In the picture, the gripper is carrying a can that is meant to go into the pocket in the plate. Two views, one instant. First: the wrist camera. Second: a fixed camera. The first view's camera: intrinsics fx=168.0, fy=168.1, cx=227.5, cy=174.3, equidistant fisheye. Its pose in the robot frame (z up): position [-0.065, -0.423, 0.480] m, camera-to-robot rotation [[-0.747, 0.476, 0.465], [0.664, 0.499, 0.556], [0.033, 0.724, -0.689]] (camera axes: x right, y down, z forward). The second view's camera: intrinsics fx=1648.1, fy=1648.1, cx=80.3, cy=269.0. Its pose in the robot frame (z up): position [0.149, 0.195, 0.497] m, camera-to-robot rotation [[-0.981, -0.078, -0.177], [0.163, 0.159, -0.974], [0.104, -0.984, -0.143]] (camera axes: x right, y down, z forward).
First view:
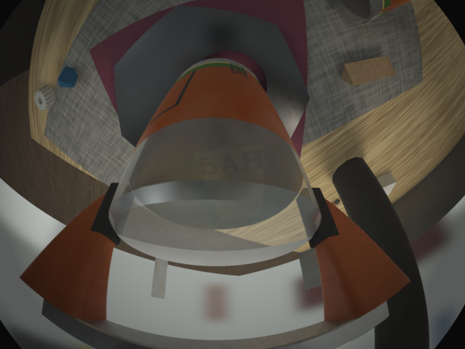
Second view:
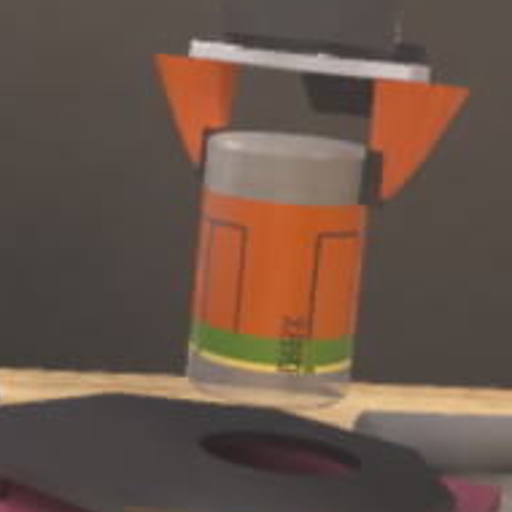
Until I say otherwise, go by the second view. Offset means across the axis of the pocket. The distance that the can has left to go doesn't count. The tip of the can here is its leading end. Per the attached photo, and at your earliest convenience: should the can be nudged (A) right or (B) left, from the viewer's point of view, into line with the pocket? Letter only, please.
A

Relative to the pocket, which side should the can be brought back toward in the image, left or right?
Right

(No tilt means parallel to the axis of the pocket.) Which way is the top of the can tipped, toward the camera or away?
toward

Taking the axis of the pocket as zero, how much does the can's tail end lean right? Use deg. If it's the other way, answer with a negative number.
-1

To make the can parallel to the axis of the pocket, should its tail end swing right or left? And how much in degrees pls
right, 1 deg

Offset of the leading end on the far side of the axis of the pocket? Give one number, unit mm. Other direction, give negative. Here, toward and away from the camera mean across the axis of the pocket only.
1.7

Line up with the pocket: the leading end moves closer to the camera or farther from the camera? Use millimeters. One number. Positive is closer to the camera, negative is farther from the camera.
1.7
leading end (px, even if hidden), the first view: (217, 100)
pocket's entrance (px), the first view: (228, 88)
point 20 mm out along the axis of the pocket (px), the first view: (229, 96)
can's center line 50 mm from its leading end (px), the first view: (216, 148)
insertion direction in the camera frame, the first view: [-0.03, -0.72, 0.69]
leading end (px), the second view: (266, 388)
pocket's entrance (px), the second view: (279, 452)
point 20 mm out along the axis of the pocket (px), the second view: (286, 401)
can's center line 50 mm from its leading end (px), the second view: (279, 259)
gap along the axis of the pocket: 23.5 mm
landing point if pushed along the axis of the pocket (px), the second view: (258, 448)
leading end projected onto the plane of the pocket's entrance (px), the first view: (218, 90)
